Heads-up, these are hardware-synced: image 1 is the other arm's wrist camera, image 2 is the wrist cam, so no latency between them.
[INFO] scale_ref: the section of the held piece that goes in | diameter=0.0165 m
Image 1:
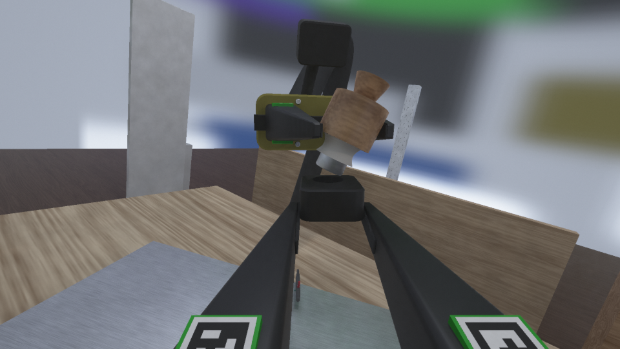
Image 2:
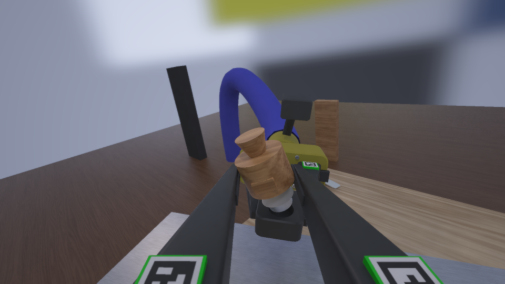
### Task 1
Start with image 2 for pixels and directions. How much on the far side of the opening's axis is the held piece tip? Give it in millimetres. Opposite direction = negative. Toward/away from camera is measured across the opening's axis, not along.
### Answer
-1.7
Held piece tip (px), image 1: [328, 169]
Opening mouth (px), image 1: [328, 179]
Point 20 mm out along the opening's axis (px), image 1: [328, 143]
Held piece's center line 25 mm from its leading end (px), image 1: [348, 129]
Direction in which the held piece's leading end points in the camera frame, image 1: [-0.43, 0.89, 0.15]
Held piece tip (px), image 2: [281, 203]
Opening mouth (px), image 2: [281, 208]
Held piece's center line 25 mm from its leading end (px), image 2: [267, 174]
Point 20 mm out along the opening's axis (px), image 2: [283, 184]
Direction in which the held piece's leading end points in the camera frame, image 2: [0.40, 0.86, 0.32]
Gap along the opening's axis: 5.3 mm
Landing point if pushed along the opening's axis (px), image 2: [280, 209]
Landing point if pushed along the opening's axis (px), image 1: [328, 178]
